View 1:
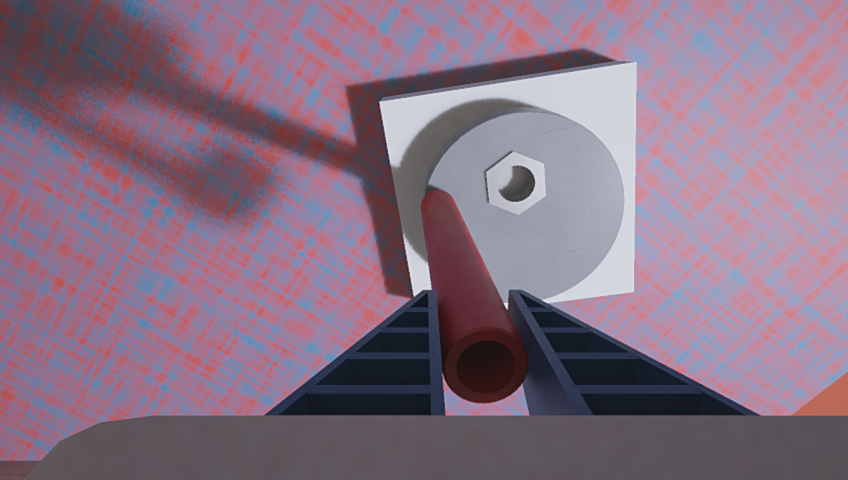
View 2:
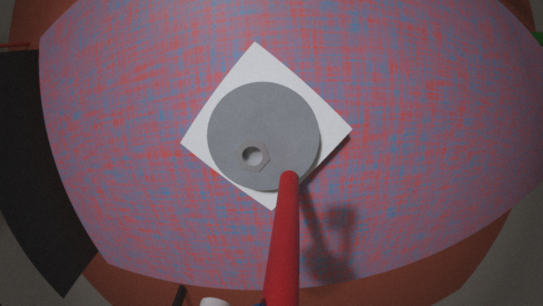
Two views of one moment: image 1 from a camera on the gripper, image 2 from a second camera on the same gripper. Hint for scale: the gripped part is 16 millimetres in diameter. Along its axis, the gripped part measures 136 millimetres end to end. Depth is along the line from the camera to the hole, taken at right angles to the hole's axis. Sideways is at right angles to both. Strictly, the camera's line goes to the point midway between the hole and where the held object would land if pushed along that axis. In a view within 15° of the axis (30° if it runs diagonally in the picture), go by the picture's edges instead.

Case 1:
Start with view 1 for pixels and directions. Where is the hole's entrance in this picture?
(516, 183)
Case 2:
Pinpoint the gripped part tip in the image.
(438, 207)
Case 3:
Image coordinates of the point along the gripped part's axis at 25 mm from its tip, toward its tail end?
(442, 220)
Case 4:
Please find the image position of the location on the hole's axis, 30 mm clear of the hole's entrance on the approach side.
(529, 203)
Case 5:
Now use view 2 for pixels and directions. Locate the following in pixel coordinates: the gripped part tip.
(289, 178)
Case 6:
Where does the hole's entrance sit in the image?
(252, 156)
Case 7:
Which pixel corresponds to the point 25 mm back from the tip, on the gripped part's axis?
(288, 195)
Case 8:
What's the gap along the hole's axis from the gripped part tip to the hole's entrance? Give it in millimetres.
1.8 mm
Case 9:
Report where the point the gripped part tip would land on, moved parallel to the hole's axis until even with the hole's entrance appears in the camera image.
(289, 177)
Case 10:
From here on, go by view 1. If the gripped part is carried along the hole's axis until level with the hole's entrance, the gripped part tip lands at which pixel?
(437, 205)
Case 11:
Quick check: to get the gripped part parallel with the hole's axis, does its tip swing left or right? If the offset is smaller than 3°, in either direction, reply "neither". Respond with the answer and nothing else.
right
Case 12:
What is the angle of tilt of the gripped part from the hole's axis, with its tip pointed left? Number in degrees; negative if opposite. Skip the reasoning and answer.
+3.9
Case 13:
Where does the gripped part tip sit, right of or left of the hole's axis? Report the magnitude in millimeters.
36.4 mm left
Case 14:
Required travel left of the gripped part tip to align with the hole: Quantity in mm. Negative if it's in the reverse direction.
-36.4
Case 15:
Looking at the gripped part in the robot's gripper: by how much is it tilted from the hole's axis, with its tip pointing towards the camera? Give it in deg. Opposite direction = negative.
-4.3
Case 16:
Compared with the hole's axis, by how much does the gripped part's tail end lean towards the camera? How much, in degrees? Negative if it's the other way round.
+4.3
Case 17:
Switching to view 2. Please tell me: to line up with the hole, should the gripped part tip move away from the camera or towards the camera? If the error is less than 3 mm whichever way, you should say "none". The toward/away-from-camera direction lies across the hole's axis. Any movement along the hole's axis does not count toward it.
towards
